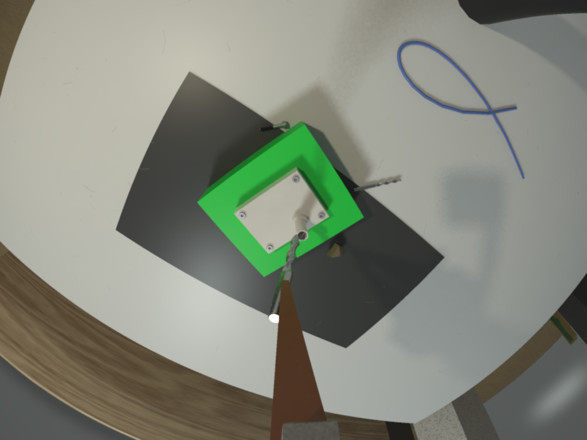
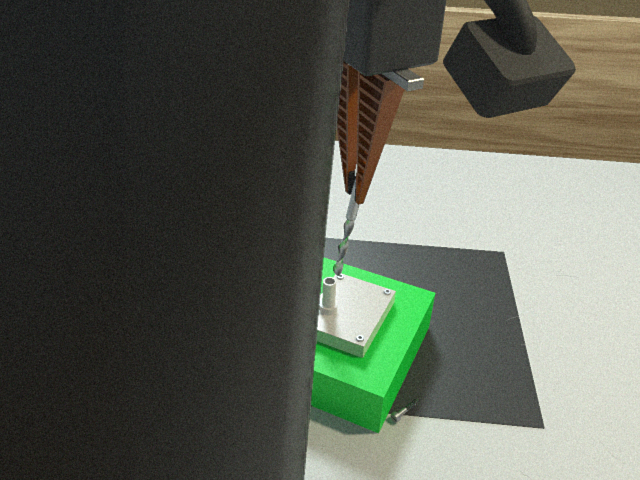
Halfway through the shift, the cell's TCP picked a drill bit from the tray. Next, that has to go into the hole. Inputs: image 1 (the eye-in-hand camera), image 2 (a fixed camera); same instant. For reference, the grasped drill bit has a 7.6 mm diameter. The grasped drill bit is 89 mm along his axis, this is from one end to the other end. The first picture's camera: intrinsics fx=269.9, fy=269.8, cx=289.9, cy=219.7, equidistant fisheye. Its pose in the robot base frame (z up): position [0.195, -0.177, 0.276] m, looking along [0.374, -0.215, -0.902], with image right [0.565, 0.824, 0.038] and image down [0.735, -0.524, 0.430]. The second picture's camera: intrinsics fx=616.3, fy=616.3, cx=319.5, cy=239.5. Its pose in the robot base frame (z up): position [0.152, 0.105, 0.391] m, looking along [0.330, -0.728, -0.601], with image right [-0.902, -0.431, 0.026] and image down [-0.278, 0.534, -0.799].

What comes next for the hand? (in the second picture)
Tilt the drill bit's tail end 9° left and 5° towards the camera, pivoting on its leading end. Move the drill bit 4.9 mm left and 1.7 mm towards the camera. Then push it straight in.
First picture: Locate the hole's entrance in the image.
[302, 235]
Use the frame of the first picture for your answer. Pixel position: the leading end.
[296, 238]
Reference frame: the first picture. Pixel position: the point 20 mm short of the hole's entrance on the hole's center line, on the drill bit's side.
[304, 248]
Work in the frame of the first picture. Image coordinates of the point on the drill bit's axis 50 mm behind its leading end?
[286, 275]
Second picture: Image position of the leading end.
[336, 273]
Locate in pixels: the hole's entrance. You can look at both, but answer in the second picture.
[329, 281]
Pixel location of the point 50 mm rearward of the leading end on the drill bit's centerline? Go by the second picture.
[350, 217]
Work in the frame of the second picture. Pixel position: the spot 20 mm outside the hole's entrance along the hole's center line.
[330, 260]
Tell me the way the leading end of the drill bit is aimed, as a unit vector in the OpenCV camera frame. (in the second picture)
[-0.19, 0.83, 0.52]
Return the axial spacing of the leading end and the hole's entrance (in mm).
6.7 mm
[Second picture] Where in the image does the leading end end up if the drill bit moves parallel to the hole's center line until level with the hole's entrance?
[336, 280]
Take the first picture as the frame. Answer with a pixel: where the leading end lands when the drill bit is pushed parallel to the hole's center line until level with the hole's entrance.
[296, 234]
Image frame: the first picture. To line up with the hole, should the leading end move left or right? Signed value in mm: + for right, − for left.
4.9
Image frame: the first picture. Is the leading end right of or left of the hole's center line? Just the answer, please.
left
